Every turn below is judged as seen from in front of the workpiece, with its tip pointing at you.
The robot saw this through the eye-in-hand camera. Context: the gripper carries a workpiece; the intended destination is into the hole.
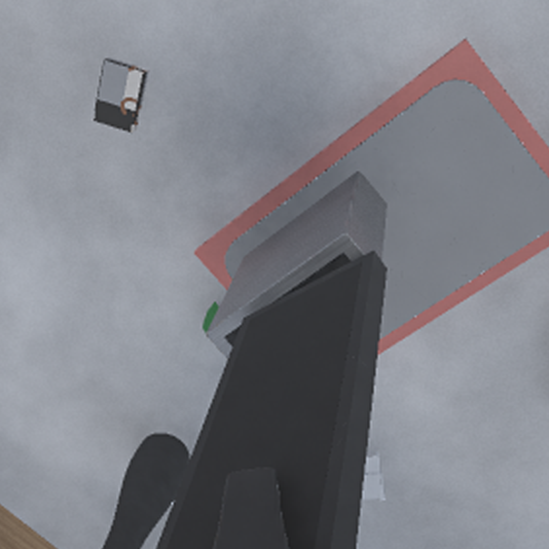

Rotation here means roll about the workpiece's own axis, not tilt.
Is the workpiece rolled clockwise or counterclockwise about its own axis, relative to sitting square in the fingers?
Clockwise
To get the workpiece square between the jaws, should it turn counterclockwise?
Yes
